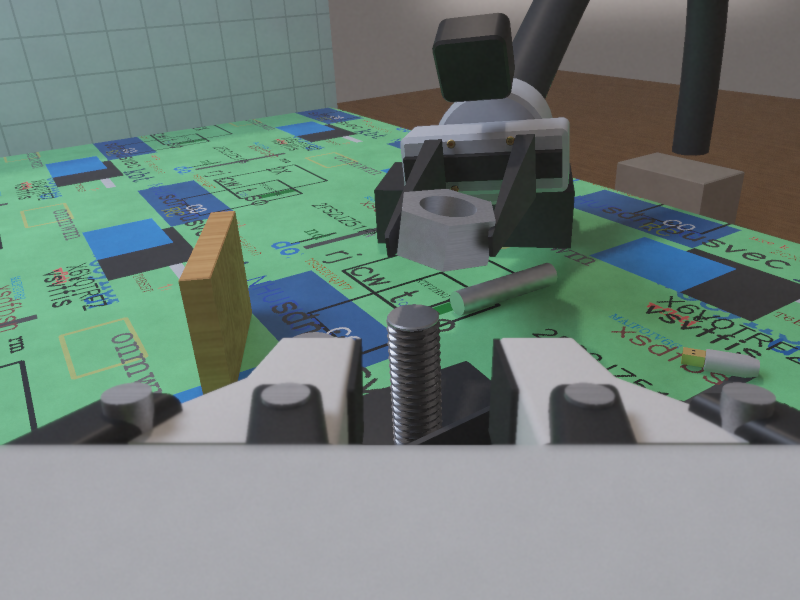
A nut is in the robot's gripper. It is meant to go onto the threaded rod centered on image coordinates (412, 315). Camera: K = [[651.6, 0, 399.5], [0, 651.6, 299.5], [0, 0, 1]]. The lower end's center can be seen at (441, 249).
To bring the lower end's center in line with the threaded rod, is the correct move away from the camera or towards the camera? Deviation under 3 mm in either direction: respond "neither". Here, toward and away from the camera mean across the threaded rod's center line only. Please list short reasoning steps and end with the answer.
Lower end at (441, 249), threaded rod at (412, 315)
Gap along the axis ≈ 25.8 mm
Pushed straight on, it lands at (442, 302)
Its miss has a component of 11.9 px away from the camera
Scale that way ≈ 1.03 px/mm
Offset = 11.9 / 1.03 = 11.6 mm
Answer: Towards
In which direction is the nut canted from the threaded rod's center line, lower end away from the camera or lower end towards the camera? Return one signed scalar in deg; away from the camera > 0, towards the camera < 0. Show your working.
If it were straight, the nut would be seen about 68° from end-on
It's seen about 66° from end-on
Its top leans 68 - 66 = 2° towards the camera, so its lower end points away from the camera
Answer: 2
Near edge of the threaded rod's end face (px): (412, 327)
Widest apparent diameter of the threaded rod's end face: 49 px
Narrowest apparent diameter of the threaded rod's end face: 23 px
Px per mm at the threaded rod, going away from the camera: 1.1
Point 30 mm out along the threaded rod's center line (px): (410, 252)
